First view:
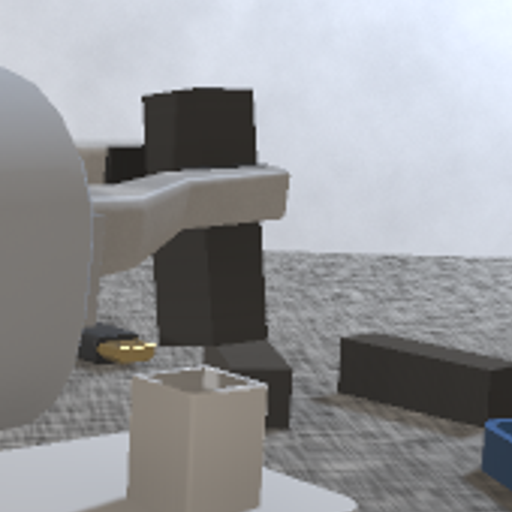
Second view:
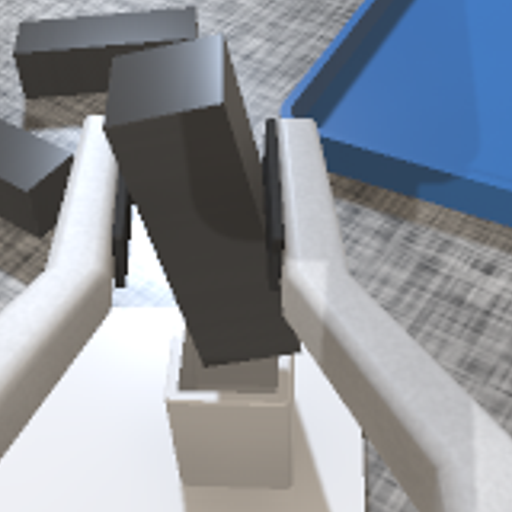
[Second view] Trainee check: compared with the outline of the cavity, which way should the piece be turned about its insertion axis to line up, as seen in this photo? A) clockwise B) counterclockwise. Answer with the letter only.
A
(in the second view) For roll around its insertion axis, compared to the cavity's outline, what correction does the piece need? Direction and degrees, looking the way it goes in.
Clockwise 4.4°
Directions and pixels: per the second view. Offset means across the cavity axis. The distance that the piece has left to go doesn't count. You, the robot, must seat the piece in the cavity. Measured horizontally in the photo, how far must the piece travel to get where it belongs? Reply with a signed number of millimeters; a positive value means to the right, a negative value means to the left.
-4 mm
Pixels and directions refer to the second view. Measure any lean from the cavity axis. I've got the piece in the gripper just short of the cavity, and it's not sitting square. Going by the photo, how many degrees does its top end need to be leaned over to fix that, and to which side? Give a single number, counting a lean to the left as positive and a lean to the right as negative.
-9.9°
